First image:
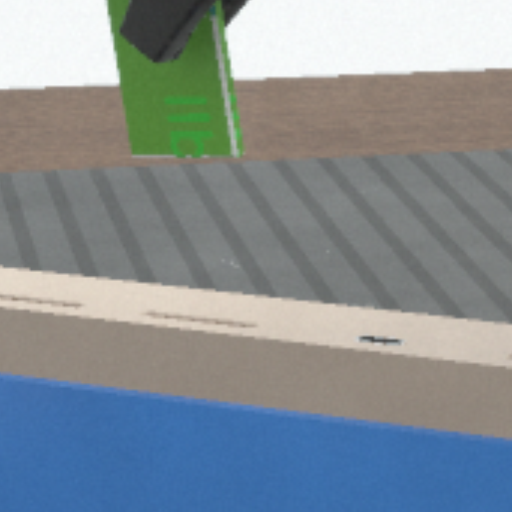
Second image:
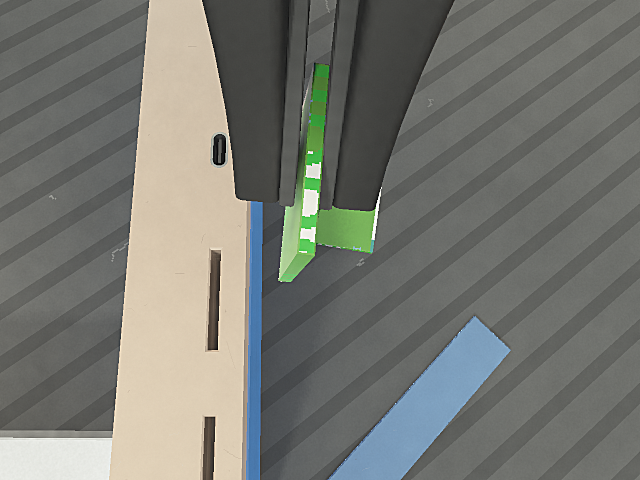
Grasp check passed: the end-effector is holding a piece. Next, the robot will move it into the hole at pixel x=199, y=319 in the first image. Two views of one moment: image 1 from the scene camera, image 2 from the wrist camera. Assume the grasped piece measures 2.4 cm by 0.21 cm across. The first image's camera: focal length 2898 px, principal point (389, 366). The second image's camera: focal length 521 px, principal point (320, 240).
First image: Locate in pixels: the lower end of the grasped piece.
(187, 156)
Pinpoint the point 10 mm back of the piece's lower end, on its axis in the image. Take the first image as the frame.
(179, 103)
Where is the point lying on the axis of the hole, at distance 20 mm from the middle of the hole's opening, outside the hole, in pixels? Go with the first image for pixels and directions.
(196, 220)
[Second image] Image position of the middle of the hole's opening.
(214, 298)
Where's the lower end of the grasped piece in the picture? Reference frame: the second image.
(290, 215)
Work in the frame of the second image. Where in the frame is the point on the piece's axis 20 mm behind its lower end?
(303, 183)
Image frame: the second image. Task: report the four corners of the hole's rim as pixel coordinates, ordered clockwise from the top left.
(210, 249), (220, 249), (217, 350), (206, 350)
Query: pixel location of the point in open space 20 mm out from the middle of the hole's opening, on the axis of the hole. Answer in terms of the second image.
(201, 281)
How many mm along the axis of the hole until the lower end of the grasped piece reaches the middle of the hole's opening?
36.8 mm
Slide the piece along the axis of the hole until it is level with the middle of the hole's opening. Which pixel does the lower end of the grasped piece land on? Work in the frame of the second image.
(289, 263)
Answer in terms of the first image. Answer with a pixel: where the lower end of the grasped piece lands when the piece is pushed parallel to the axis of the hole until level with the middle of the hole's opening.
(192, 346)
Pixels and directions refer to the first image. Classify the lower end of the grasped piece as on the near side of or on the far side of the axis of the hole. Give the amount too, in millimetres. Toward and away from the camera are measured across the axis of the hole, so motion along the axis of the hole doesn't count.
19.8 mm to the near side
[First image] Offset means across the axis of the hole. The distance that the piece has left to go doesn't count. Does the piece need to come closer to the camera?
No.
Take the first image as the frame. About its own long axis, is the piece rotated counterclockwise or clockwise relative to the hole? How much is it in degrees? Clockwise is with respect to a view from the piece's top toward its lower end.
5° clockwise
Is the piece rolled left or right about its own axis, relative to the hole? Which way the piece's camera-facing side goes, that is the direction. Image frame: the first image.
Left
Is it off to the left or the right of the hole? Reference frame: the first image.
left
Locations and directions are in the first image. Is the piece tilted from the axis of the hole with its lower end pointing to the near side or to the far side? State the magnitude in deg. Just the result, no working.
1° to the far side
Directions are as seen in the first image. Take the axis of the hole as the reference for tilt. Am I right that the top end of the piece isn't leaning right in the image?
Yes
